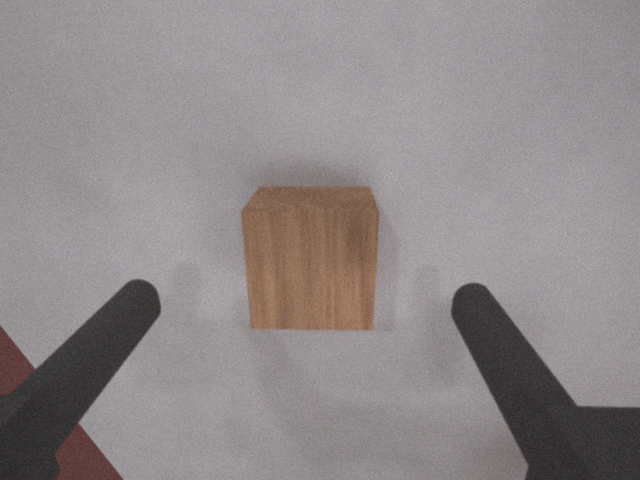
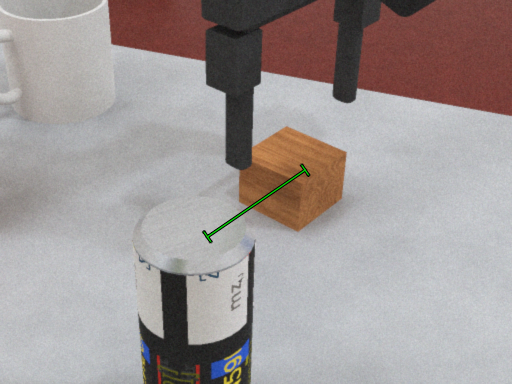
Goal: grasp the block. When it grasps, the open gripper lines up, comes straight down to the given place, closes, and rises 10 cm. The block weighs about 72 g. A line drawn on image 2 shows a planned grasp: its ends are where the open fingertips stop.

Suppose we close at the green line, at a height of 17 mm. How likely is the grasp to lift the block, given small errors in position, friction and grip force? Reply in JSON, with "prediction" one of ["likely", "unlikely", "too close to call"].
{"prediction": "unlikely"}

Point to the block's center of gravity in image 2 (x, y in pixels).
[292, 177]
